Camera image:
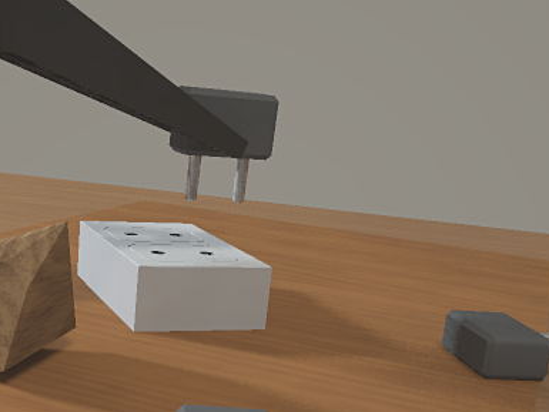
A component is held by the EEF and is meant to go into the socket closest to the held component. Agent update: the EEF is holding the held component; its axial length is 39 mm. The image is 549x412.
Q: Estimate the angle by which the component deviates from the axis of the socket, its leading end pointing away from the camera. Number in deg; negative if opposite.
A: 1.1

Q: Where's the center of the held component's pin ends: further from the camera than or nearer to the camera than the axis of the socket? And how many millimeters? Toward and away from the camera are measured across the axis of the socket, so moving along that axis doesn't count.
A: Can't tell exactly from this view: probably between 0 mm and 12 mm further. I'd look again from closer, or from another side.

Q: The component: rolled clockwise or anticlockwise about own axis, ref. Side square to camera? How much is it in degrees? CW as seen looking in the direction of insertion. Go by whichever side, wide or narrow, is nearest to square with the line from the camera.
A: 24.6° anticlockwise

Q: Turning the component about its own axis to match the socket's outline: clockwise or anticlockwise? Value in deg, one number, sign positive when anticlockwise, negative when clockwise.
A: -2.2

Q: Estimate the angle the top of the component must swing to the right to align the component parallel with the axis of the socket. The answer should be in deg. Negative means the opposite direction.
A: -1.4

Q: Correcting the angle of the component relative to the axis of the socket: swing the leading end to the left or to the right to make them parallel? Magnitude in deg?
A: 1.4° right
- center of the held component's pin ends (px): [214, 200]
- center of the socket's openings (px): [182, 252]
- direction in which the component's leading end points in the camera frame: [-0.11, 0.95, 0.31]
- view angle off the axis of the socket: 78.8°
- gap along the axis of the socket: 19 mm
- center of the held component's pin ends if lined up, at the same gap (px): [187, 200]
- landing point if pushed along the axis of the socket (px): [209, 252]
